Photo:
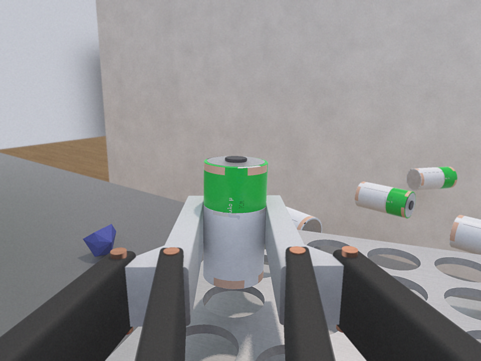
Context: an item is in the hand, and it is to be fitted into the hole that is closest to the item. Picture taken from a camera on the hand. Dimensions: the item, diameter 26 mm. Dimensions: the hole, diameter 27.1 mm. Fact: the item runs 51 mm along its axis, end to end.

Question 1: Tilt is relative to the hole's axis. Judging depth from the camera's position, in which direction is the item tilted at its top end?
Away from the camera's position
